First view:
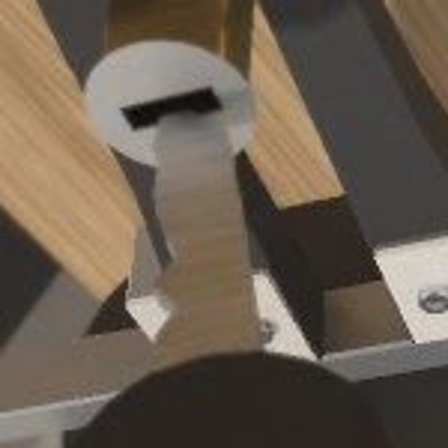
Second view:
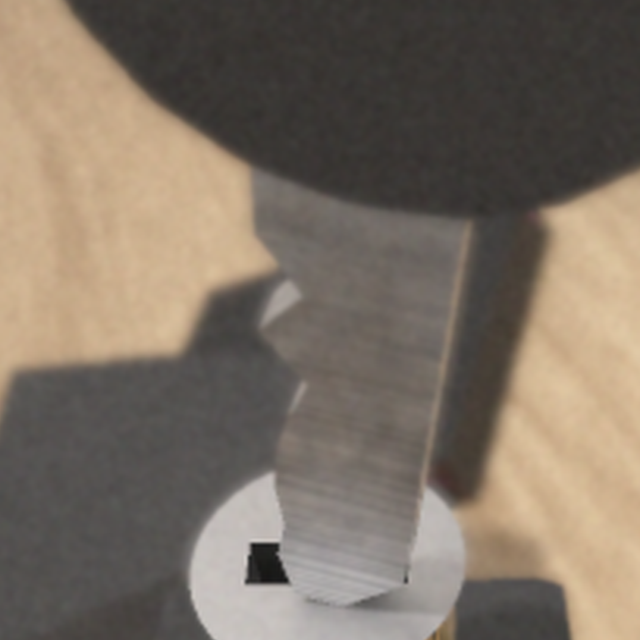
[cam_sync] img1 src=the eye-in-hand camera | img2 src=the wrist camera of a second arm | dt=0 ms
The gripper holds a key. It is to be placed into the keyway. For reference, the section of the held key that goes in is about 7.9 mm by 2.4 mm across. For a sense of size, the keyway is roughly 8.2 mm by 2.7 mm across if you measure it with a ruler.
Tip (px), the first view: x=178, y=124
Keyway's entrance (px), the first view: x=171, y=108
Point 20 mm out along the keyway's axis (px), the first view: x=150, y=308
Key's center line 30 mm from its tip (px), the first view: x=218, y=424
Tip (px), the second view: x=325, y=581
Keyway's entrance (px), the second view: x=328, y=563
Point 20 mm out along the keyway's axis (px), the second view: x=266, y=254
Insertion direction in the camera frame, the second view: [0.02, 0.59, 0.81]
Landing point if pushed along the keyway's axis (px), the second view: x=326, y=585
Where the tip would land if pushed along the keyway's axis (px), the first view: x=179, y=121

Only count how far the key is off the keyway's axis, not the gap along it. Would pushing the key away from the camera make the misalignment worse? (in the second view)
No

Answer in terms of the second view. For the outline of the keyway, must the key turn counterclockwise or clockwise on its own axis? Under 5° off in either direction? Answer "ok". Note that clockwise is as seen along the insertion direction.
Counterclockwise

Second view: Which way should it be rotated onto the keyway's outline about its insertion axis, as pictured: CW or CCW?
CCW

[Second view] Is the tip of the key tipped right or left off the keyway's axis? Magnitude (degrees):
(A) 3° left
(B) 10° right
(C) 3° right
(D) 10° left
D

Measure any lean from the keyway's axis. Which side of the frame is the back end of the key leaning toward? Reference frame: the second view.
Right

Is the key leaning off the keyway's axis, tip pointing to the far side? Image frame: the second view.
Yes

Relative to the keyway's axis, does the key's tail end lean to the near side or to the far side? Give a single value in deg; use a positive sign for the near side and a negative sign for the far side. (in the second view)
3

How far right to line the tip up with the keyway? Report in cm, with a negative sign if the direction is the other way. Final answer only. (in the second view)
0.03

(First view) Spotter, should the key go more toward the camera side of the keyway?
Yes

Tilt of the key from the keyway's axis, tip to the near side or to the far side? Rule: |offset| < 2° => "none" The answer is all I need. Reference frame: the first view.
Far side

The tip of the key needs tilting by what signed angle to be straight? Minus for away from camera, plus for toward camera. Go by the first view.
+4°
